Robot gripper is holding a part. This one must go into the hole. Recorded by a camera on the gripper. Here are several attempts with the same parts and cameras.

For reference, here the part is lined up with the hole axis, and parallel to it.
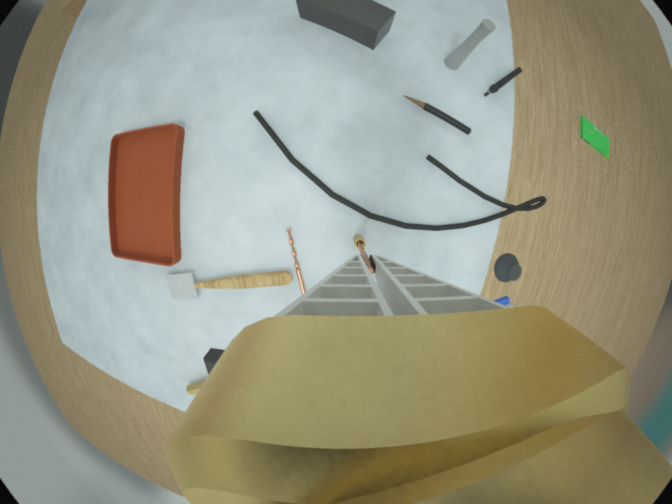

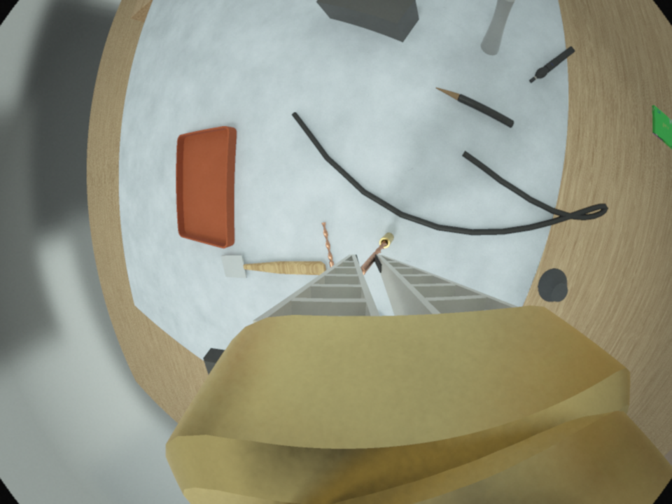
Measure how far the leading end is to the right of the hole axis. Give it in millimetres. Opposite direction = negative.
+0.6
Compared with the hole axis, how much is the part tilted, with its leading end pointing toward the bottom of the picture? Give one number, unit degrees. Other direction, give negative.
0

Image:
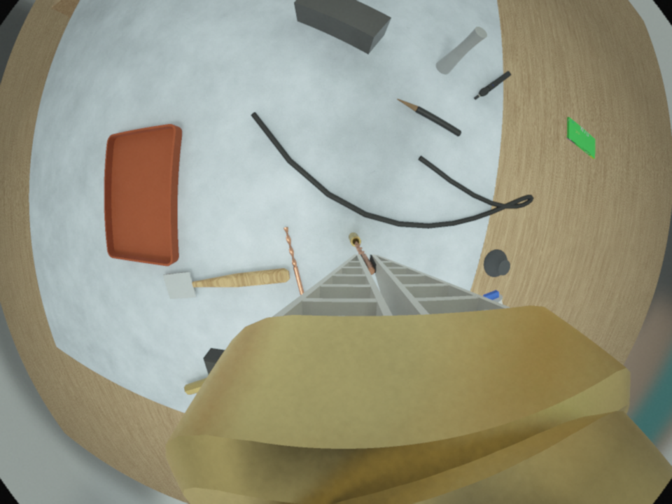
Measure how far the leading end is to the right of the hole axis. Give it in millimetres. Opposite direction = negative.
0.0
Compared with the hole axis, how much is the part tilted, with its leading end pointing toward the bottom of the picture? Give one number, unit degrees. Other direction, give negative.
0
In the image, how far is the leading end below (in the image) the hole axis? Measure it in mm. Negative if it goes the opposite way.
0.0

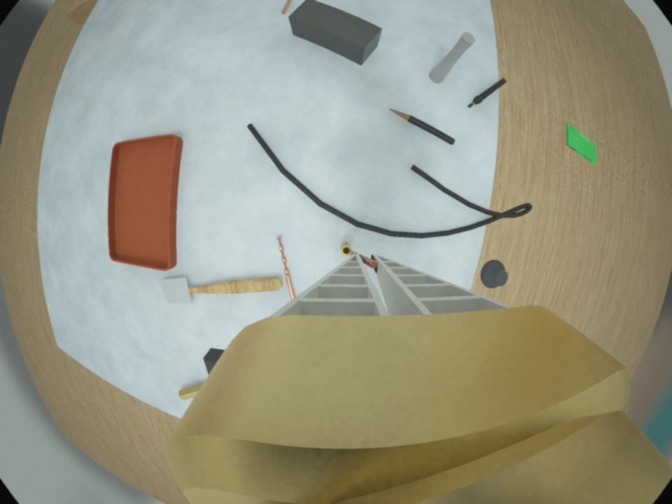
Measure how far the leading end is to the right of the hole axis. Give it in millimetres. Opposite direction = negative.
+3.4
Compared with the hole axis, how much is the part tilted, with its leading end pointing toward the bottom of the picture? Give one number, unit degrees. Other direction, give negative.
+5
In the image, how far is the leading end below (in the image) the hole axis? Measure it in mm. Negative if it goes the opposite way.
0.0

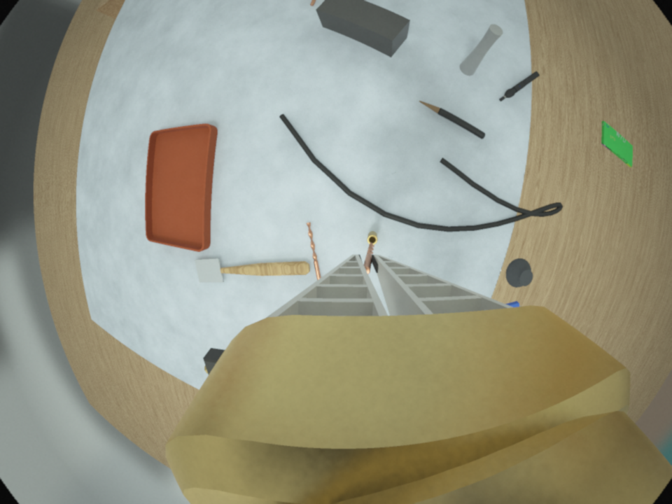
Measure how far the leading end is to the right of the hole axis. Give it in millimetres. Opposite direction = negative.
-0.1
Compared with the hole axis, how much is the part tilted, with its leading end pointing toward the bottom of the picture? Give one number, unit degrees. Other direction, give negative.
0
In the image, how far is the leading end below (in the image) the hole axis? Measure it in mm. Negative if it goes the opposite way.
+1.3

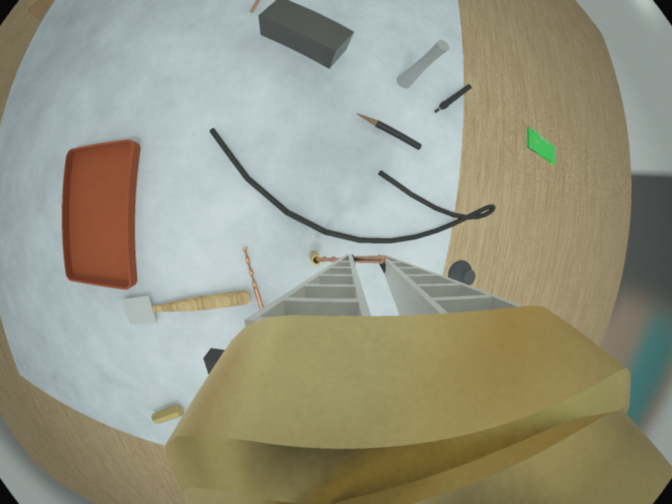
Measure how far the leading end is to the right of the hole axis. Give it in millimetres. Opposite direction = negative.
-0.6
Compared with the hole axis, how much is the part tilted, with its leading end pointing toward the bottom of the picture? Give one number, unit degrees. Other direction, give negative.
+9
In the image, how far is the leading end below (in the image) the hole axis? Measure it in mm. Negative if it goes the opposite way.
-3.5

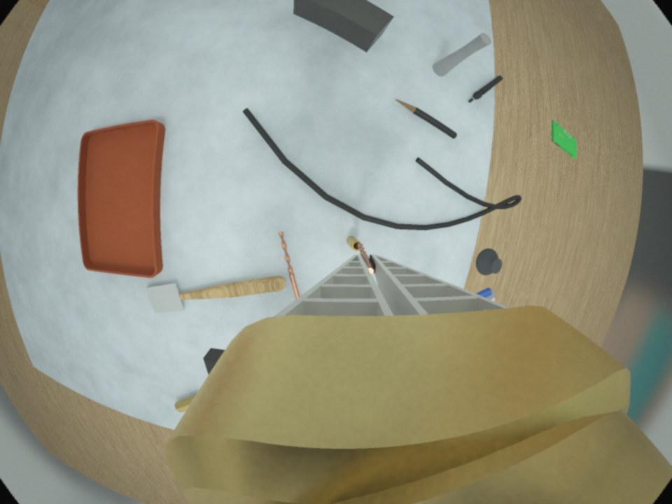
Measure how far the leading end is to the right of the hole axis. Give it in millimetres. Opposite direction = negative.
+2.1
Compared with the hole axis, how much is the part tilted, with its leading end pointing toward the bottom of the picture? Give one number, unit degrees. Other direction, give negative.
0
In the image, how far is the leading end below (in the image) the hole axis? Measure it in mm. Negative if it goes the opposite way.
-2.1
